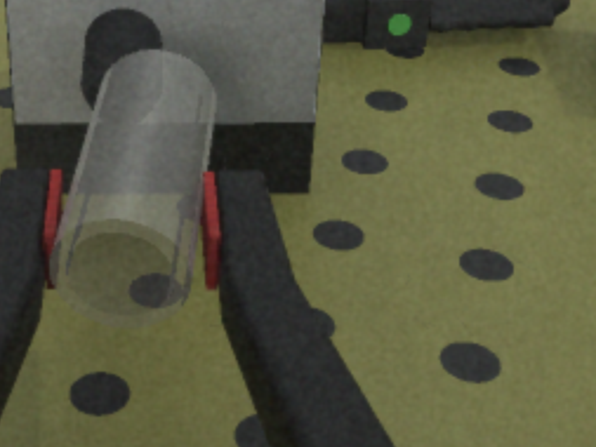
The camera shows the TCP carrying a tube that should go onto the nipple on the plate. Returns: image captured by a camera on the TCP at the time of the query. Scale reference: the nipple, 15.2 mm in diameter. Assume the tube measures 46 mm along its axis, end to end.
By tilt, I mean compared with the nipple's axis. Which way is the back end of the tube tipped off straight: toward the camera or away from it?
The back end is tipped away from the camera.
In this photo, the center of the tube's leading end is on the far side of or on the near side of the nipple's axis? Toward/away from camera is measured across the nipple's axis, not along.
near side
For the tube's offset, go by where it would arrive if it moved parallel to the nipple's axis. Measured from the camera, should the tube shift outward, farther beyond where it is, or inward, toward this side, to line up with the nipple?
Outward
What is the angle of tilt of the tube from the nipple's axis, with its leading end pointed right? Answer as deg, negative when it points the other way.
7
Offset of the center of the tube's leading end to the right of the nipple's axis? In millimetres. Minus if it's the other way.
6.4
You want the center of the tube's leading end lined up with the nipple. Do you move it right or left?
left
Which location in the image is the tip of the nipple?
(121, 98)
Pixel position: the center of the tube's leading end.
(157, 99)
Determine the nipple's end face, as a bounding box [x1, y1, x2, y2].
[88, 69, 154, 126]
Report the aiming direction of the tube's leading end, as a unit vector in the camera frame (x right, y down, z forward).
[0.14, -0.55, 0.83]
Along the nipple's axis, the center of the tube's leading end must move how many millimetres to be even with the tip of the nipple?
4.7 mm
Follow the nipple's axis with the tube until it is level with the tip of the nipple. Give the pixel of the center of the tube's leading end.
(157, 85)
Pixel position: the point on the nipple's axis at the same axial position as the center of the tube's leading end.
(121, 111)
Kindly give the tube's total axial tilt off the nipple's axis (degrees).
8 deg
